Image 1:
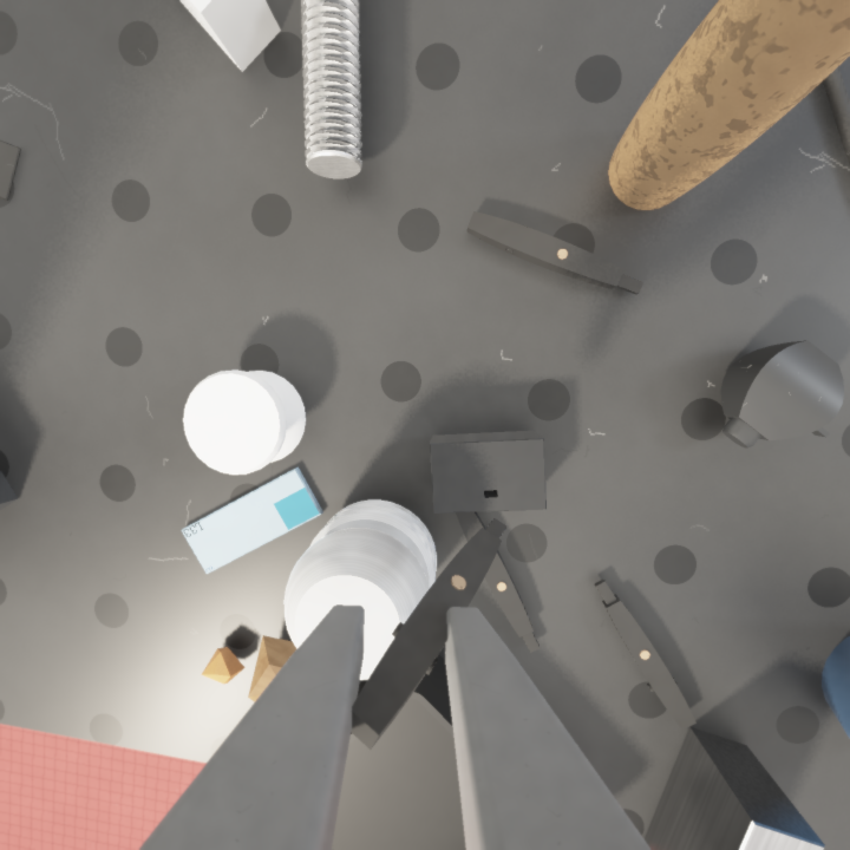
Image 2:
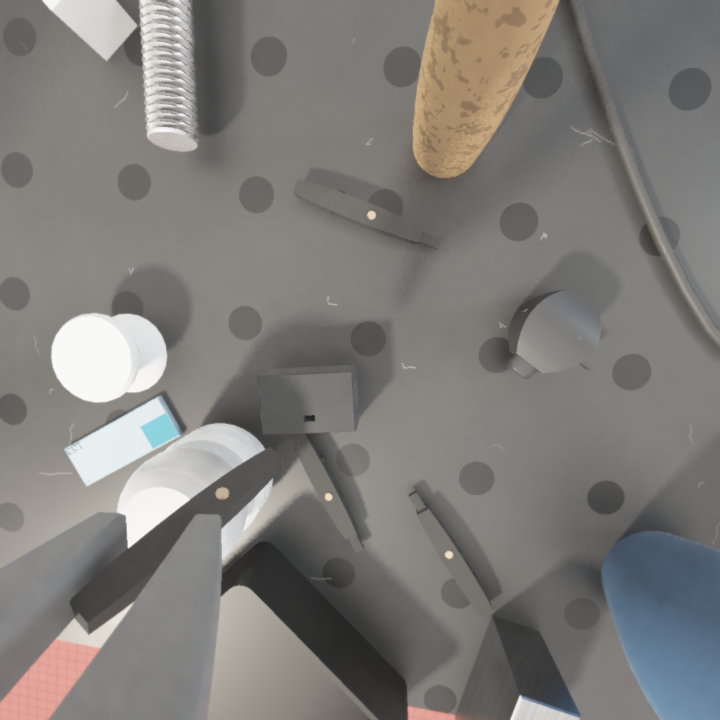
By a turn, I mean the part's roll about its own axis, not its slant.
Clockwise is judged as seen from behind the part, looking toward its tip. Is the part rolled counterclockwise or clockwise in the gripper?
clockwise

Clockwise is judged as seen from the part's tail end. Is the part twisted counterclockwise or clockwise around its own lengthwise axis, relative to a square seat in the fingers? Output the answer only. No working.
clockwise
